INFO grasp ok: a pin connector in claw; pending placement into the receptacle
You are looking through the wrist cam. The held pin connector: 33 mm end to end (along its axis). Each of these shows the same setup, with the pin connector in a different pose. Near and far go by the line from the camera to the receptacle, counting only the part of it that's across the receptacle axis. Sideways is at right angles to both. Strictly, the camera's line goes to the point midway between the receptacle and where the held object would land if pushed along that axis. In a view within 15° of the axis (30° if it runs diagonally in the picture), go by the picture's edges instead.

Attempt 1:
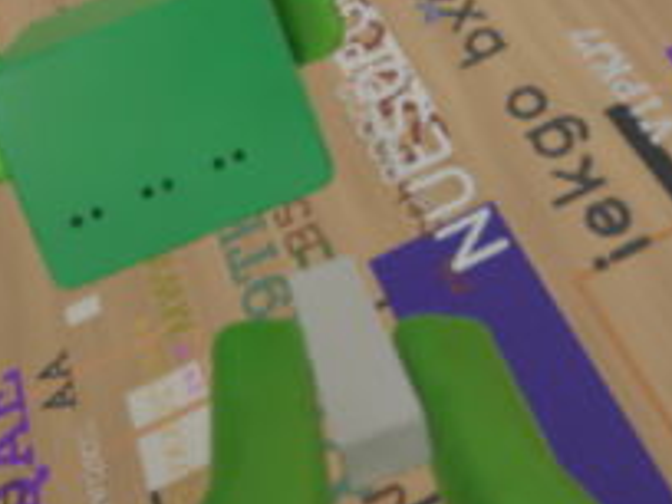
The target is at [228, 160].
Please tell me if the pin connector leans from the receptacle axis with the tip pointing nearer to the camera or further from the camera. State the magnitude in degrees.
further, 1°
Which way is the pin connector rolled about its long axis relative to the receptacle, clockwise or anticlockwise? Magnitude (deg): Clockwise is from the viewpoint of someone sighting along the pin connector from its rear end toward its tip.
clockwise, 4°
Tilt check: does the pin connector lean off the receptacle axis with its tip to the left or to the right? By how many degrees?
left, 3°
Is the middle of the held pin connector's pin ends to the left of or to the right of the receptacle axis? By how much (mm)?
right, 7.6 mm
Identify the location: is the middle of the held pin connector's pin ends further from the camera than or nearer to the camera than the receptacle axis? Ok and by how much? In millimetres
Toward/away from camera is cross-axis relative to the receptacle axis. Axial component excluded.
further, 3.4 mm
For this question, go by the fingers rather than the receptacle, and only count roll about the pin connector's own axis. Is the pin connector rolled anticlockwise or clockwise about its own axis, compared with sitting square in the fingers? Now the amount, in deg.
anticlockwise, 18°
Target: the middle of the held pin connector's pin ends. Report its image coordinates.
[312, 247]
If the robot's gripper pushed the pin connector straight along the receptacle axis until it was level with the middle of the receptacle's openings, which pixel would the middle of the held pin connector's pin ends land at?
[297, 180]

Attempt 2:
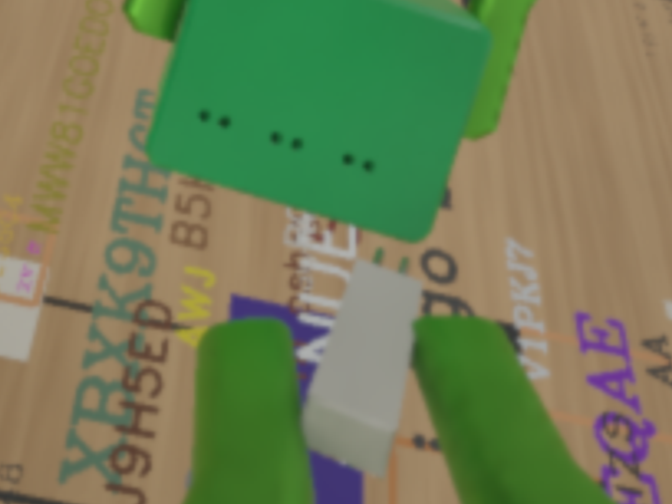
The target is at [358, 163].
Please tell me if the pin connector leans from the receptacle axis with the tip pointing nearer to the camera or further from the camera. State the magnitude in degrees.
further, 10°
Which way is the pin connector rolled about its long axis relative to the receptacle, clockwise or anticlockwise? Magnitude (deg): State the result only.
anticlockwise, 3°
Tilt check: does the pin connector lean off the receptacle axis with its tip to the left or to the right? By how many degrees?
right, 13°
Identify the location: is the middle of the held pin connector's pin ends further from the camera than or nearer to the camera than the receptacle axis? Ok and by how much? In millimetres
further, 2.3 mm
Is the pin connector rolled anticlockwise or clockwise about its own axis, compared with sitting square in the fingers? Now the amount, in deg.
clockwise, 16°
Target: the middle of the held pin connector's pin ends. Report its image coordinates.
[392, 257]
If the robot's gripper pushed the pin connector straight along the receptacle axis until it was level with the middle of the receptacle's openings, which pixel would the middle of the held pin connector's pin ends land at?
[363, 182]

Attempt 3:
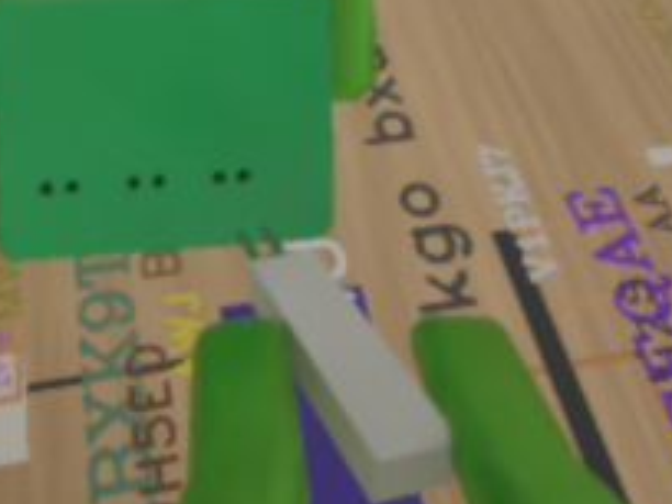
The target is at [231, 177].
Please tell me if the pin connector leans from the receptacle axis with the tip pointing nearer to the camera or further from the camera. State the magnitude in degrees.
nearer, 8°
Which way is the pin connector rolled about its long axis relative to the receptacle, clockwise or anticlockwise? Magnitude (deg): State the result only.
clockwise, 1°
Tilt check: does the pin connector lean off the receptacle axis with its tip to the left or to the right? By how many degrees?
left, 10°
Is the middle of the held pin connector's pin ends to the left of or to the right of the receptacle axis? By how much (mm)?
right, 0.4 mm
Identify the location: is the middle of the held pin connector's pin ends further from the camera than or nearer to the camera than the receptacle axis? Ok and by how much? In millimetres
further, 2.8 mm
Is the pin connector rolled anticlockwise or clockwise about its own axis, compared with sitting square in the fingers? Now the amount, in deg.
clockwise, 1°
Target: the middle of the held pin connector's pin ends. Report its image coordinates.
[252, 232]
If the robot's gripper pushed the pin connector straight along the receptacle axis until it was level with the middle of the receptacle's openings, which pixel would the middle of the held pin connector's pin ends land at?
[242, 201]
